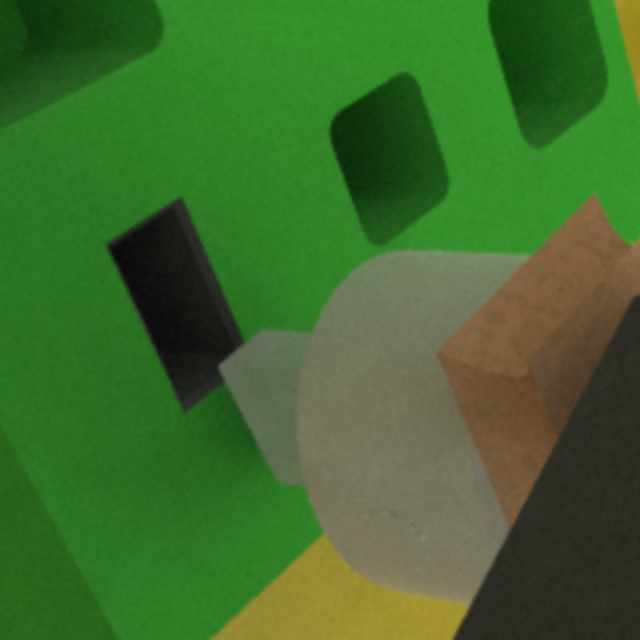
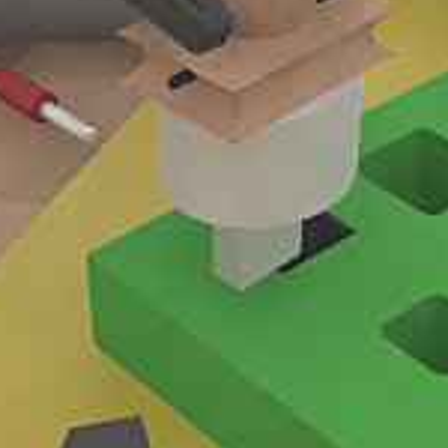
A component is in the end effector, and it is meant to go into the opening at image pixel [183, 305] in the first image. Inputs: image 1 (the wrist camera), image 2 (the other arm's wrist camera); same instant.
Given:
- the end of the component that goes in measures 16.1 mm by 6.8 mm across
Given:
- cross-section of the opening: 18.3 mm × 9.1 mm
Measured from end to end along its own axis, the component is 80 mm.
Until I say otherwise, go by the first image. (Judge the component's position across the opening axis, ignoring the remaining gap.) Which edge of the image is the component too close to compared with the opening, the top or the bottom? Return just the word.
bottom
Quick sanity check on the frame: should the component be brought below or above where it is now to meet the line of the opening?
Above
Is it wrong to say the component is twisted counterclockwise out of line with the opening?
No
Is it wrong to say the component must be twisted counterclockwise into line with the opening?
Yes
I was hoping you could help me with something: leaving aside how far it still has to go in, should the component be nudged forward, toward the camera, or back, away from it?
forward
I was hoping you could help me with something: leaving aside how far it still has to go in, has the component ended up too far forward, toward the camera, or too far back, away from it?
back
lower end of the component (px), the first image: (267, 406)
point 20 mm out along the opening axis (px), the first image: (323, 316)
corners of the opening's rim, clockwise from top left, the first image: (114, 247), (179, 206), (244, 358), (186, 402)
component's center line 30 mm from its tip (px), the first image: (482, 432)
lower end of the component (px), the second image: (257, 264)
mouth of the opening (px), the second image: (301, 239)
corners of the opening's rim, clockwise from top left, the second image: (250, 247), (319, 209), (352, 231), (283, 270)
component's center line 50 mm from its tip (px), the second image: (260, 28)
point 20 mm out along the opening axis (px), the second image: (305, 153)
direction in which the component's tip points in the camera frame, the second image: [0.05, 0.67, 0.75]
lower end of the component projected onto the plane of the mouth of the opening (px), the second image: (257, 276)
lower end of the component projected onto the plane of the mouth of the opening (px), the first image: (249, 404)
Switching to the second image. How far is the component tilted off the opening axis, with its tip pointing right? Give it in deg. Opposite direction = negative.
0
